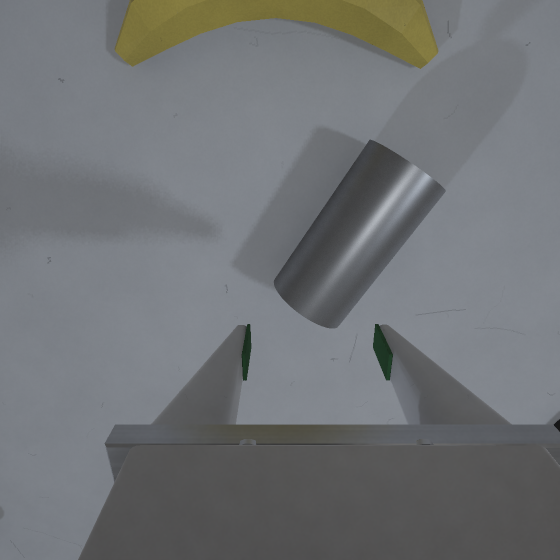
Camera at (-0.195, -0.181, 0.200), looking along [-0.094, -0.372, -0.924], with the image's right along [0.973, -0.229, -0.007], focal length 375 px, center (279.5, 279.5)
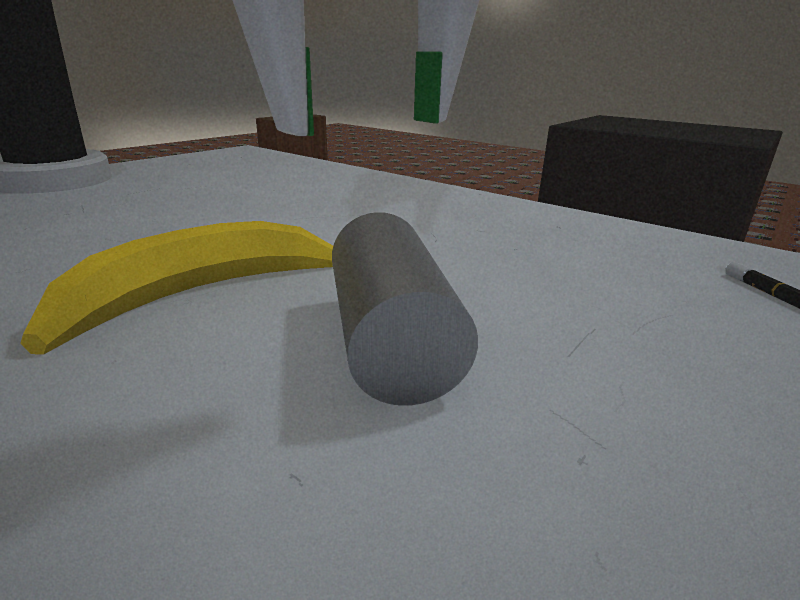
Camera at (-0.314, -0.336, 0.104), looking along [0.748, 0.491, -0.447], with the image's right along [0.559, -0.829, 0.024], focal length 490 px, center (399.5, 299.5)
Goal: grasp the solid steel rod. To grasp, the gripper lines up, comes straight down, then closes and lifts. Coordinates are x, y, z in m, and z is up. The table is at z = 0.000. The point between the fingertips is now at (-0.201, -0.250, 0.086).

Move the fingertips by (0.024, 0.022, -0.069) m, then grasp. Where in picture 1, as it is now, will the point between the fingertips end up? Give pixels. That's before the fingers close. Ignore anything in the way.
(340, 215)

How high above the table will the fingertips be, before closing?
0.017 m

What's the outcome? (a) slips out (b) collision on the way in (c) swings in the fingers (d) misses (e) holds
b
